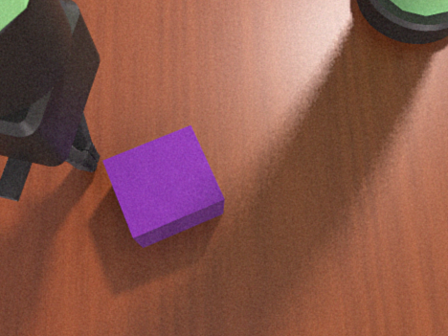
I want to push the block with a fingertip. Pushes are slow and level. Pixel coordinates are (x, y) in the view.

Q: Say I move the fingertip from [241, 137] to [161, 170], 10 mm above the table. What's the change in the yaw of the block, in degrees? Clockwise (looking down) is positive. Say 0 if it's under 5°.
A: -31
